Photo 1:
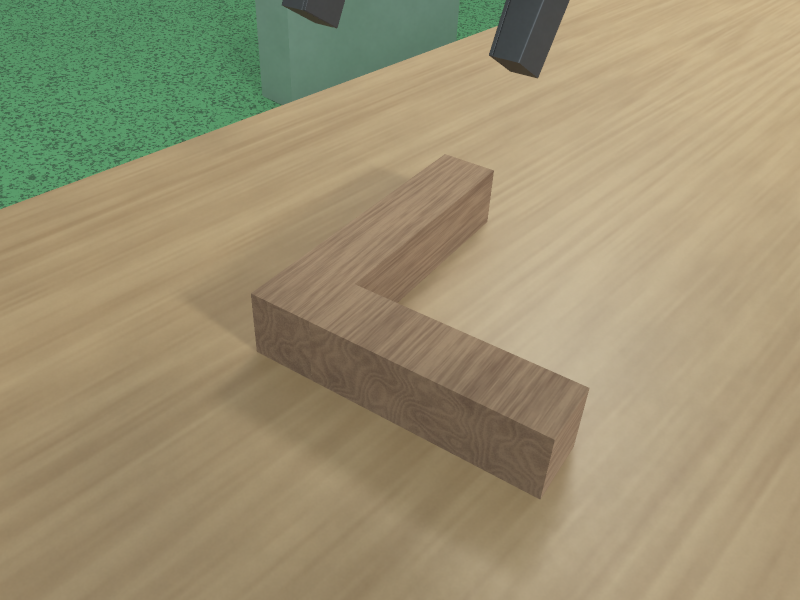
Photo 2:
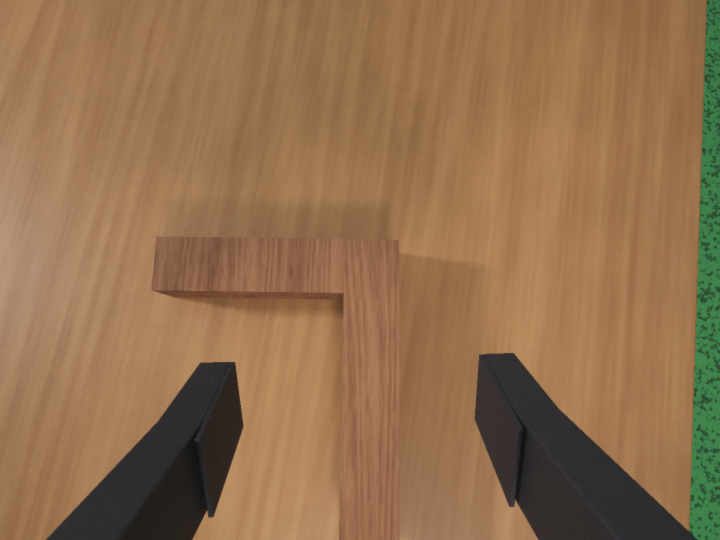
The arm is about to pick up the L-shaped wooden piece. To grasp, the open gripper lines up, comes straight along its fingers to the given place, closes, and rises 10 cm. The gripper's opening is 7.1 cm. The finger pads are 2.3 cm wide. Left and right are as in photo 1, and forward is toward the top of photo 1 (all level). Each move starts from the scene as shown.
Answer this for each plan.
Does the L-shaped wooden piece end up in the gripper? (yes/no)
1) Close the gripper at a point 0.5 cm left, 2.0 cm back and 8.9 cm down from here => yes
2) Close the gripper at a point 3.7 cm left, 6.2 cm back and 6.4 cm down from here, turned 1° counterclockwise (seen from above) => no
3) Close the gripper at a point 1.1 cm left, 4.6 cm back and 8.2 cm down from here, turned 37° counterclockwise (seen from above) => no
